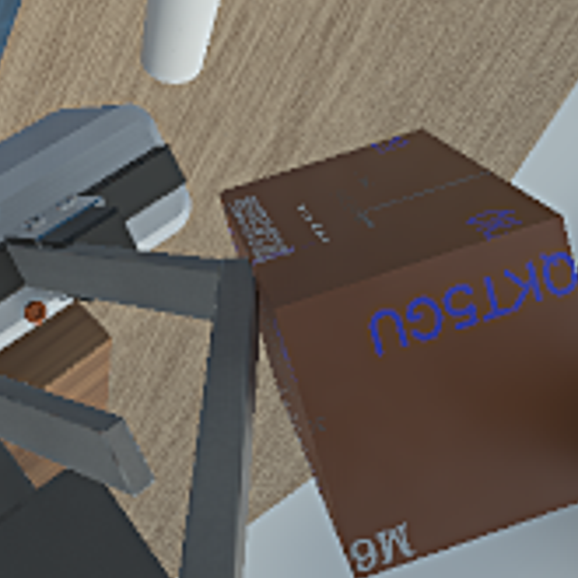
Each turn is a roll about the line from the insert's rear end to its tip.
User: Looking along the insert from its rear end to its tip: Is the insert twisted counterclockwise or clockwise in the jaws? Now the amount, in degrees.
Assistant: Counterclockwise, 16.4°
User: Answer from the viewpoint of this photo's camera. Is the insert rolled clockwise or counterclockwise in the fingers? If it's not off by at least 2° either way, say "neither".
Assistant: Counterclockwise
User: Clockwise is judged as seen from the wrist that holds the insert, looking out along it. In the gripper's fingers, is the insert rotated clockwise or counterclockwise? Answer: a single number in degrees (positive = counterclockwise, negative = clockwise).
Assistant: 16.4
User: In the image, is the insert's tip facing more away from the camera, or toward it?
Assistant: Away
